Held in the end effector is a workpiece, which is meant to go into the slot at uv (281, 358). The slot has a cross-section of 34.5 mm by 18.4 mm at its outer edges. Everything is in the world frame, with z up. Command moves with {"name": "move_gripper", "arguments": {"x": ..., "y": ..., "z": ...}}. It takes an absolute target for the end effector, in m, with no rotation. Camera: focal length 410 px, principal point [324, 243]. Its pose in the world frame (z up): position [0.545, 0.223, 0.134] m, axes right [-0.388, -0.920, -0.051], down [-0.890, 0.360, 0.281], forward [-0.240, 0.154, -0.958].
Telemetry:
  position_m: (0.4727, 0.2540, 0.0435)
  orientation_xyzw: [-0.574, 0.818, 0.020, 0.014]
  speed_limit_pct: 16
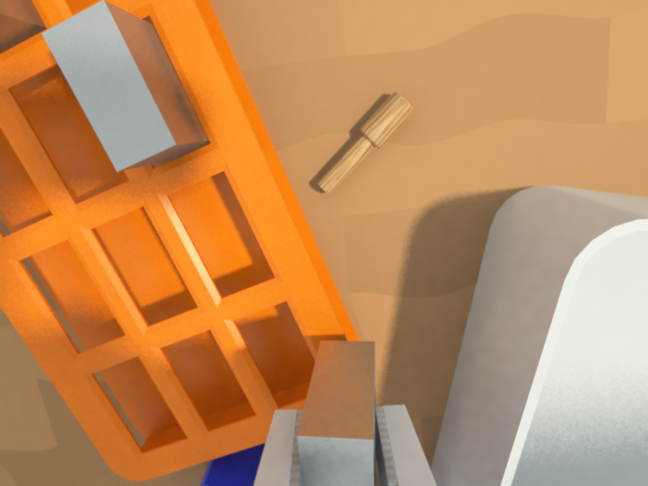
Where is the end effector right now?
(0.4727, 0.2540, 0.0435)
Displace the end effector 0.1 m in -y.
{"name": "move_gripper", "arguments": {"x": 0.4727, "y": 0.1540, "z": 0.0435}}
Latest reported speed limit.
16%
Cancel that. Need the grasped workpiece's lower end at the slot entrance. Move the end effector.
{"name": "move_gripper", "arguments": {"x": 0.4869, "y": 0.2712, "z": 0.0394}}
